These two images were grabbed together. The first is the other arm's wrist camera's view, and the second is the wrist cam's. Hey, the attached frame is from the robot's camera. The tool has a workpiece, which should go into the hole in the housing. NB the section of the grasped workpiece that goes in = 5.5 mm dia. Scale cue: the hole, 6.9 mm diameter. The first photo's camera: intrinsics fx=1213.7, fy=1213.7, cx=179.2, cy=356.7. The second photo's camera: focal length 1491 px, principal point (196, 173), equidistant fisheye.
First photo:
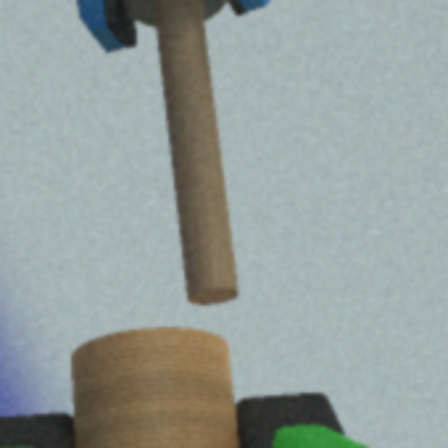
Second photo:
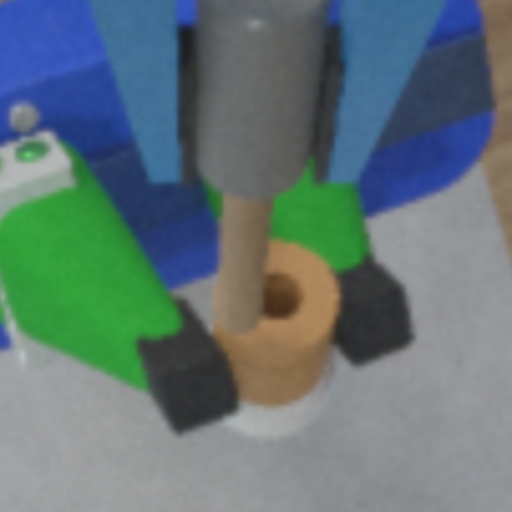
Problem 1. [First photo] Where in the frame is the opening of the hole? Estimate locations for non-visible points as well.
(150, 354)

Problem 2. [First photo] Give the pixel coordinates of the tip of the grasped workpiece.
(213, 296)

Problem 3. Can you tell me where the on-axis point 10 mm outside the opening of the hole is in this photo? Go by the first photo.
(142, 262)

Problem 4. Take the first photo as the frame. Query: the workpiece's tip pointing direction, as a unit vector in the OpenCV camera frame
[0.11, 0.96, -0.26]

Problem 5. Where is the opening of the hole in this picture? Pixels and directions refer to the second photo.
(276, 295)

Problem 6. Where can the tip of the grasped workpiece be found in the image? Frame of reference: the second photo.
(238, 314)

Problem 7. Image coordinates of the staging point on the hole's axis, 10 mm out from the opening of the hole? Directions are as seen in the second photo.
(281, 260)

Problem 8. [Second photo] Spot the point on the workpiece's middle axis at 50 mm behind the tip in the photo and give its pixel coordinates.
(258, 66)

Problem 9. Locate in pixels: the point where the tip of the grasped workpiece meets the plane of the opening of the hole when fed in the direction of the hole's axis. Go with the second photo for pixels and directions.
(237, 338)

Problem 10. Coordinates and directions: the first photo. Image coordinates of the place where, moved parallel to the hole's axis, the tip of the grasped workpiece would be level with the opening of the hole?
(219, 359)

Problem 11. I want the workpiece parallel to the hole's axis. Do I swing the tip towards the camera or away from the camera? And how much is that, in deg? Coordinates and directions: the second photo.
away, 3°

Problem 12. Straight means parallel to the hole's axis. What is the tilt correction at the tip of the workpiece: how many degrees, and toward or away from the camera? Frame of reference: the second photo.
3° away from the camera

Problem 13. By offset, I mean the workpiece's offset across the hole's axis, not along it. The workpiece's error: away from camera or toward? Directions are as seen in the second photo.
Toward the camera.

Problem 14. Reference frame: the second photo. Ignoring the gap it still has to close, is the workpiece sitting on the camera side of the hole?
Yes

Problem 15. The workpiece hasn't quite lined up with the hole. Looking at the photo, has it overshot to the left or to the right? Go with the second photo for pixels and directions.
It has overshot to the left.

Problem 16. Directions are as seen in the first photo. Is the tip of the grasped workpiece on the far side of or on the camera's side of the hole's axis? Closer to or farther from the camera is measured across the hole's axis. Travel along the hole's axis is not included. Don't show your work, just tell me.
far side

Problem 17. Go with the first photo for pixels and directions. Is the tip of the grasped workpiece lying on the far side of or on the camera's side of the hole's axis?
far side
